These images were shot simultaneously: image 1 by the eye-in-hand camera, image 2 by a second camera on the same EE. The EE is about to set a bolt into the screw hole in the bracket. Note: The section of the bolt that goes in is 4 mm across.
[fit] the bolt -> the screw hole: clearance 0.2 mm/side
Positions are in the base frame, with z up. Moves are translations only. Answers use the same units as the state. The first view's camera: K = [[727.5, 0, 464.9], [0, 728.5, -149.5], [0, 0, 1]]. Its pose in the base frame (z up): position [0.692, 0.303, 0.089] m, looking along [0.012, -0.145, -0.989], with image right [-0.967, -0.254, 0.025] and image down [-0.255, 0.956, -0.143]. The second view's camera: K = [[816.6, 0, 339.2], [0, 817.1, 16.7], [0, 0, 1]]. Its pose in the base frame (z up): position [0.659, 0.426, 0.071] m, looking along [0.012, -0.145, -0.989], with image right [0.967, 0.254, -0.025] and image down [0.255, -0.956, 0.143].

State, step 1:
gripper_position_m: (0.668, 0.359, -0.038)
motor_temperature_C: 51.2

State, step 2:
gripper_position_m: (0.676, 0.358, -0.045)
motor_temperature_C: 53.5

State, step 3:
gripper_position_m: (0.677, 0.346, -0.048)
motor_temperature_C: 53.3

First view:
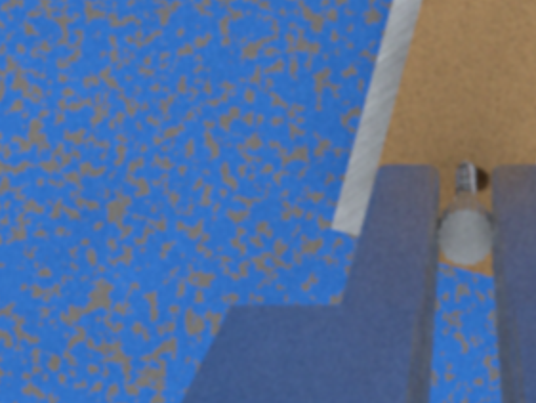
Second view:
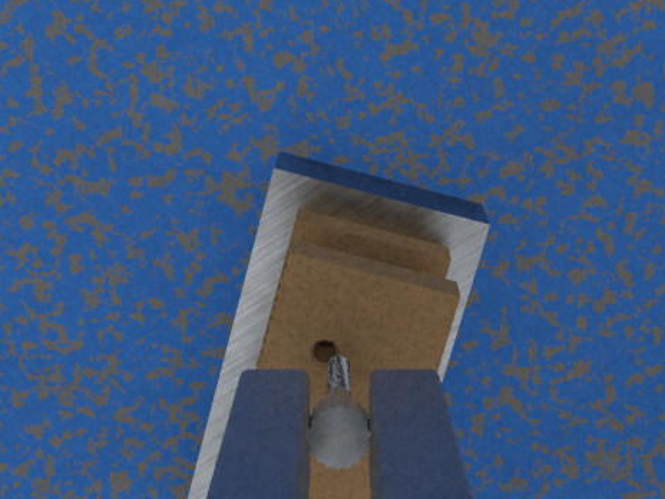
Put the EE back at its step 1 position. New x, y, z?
(0.668, 0.359, -0.038)
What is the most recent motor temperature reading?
53.3 C
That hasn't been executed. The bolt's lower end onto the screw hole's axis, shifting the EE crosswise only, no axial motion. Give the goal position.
(0.674, 0.347, -0.048)
